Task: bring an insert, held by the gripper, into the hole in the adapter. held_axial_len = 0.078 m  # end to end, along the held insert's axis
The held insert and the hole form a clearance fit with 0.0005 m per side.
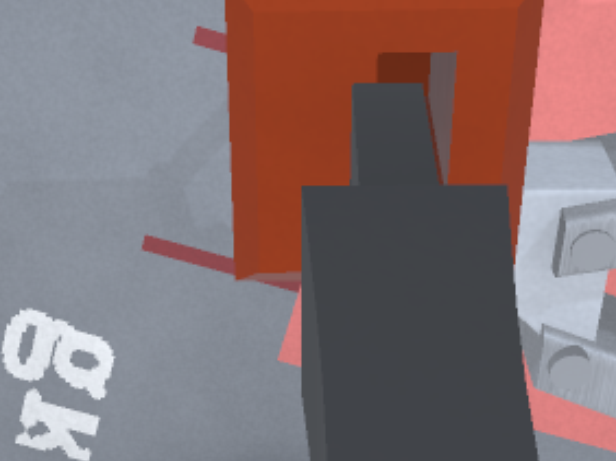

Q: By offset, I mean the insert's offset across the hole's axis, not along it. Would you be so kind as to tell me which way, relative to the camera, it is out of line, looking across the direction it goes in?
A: Toward the camera

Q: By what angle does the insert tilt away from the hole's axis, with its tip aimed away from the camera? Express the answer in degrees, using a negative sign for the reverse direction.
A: 0.0

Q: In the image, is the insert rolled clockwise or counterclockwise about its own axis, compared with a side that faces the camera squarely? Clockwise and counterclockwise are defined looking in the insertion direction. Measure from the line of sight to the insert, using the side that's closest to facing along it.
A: Clockwise

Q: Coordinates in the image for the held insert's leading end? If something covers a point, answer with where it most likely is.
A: (383, 152)

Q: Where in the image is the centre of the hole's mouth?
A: (413, 129)

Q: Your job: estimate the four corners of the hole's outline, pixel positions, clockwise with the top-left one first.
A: (377, 53), (457, 51), (446, 200), (372, 201)

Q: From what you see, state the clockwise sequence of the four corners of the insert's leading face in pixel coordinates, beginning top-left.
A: (353, 84), (419, 83), (412, 217), (350, 217)

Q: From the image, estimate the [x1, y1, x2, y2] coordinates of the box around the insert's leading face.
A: [350, 83, 419, 217]

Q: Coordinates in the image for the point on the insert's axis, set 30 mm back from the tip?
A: (406, 376)

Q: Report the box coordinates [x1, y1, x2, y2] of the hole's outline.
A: [372, 51, 457, 201]

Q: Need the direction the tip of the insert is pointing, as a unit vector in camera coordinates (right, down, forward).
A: [0.05, -0.61, 0.79]

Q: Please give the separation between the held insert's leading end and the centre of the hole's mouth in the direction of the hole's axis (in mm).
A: 4.8 mm

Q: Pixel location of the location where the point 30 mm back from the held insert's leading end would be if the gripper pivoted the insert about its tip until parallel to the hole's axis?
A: (406, 376)

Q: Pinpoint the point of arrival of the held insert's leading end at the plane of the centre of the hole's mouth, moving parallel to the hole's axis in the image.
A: (381, 126)
